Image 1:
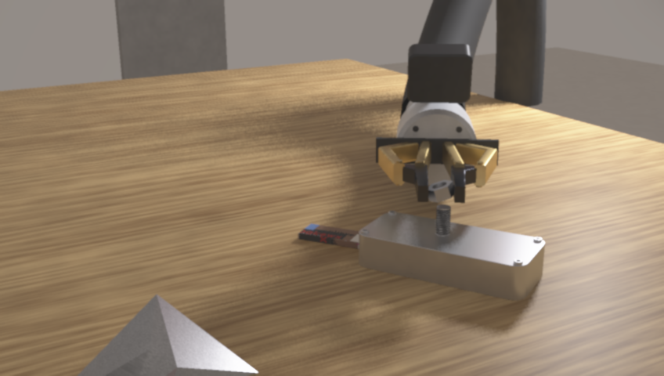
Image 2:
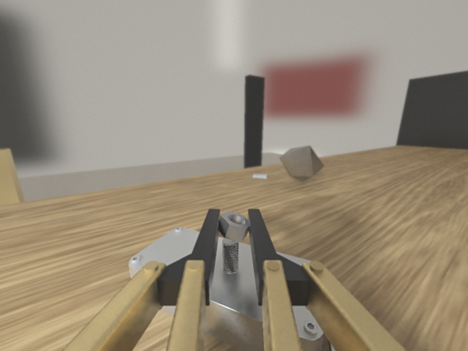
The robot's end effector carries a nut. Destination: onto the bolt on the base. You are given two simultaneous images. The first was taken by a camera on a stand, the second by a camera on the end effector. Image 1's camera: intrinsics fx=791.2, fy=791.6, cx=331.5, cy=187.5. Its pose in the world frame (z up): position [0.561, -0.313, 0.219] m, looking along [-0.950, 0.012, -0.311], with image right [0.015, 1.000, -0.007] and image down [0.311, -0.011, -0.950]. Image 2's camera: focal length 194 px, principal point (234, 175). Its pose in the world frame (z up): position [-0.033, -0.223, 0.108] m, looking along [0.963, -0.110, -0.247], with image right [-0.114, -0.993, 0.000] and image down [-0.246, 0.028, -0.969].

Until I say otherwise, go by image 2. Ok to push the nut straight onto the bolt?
No. Tilt the nut's tail end 19 deg left, pivoting on its bottom. Move the nut 0.7 mm left and 1.6 mm to the far side. Then guide it straight on.
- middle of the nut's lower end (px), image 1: (443, 196)
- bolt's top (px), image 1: (443, 206)
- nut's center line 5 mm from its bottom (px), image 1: (440, 190)
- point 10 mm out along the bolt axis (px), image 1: (444, 192)
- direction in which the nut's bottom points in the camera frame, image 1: [0.33, 0.91, 0.26]
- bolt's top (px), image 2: (230, 240)
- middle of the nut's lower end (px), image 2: (231, 232)
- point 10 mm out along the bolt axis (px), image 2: (230, 224)
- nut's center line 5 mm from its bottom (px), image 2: (234, 224)
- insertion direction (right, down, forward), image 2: [0.00, 0.97, 0.25]
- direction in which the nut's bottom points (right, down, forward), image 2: [-0.33, 0.92, 0.23]
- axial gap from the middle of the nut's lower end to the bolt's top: 6.2 mm
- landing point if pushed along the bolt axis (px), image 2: (231, 241)
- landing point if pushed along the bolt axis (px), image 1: (442, 205)
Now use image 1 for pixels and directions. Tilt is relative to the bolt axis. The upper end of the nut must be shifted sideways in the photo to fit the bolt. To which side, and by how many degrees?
Right, 19°
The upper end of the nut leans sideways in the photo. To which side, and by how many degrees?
Left, 19°
